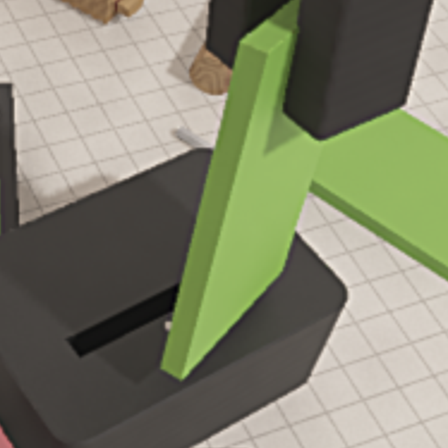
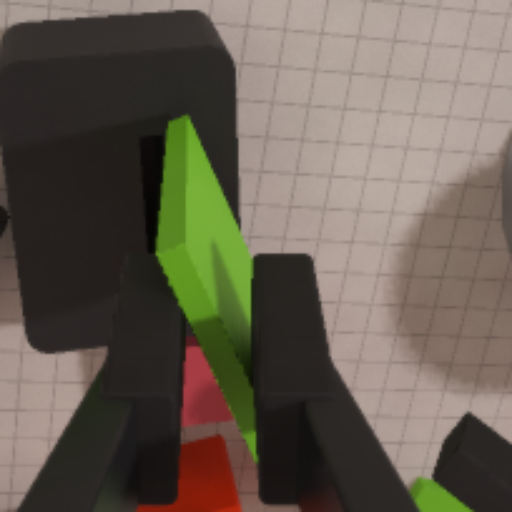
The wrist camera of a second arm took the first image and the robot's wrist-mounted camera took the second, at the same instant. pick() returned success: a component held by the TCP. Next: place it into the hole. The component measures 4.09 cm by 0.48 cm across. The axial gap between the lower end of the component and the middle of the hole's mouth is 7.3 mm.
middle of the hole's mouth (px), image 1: (154, 307)
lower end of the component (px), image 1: (224, 317)
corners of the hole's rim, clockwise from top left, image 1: (65, 339), (223, 260), (238, 278), (79, 358)
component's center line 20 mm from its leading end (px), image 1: (244, 246)
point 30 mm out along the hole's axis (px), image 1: (176, 218)
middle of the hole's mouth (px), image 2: (156, 217)
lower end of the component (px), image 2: (213, 197)
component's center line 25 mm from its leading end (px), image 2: (216, 239)
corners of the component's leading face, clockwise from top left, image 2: (168, 122), (187, 114), (257, 269), (238, 276)
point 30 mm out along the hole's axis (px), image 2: (170, 281)
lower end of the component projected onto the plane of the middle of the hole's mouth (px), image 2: (209, 184)
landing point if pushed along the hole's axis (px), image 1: (217, 337)
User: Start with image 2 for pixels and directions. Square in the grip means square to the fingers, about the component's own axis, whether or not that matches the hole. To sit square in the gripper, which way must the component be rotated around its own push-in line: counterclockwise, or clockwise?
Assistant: It must be rotated clockwise, by 23 degrees.
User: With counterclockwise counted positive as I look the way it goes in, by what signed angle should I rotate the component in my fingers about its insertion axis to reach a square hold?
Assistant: -23°
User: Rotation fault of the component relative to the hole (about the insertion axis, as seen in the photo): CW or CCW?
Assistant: CCW
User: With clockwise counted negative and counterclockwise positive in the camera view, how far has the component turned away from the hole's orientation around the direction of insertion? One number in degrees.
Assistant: +20°
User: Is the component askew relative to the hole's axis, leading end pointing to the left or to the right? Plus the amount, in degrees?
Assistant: 6° right
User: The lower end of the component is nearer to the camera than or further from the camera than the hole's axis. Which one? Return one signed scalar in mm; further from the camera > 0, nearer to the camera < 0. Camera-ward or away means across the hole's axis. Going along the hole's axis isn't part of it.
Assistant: -4.6
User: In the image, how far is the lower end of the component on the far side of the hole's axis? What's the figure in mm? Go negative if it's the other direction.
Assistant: -4.6
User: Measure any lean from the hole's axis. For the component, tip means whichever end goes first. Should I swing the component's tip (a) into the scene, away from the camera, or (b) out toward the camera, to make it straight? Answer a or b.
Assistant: b
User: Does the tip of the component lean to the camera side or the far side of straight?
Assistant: It leans to the far side, by 7°.
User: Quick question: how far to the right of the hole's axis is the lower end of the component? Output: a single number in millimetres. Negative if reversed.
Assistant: +14.0
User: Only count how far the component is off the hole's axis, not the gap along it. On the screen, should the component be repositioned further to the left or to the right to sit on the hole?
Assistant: It should be repositioned further to the left.
